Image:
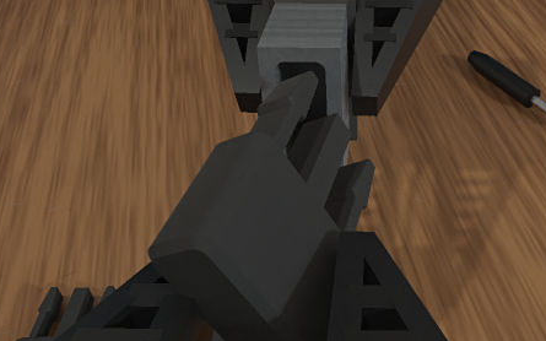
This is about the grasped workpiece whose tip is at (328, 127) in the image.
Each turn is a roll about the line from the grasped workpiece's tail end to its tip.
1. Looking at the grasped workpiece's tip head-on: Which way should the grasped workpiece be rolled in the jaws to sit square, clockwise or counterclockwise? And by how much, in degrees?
counterclockwise, 29°
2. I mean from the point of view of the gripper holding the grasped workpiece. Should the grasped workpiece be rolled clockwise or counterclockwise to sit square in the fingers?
clockwise
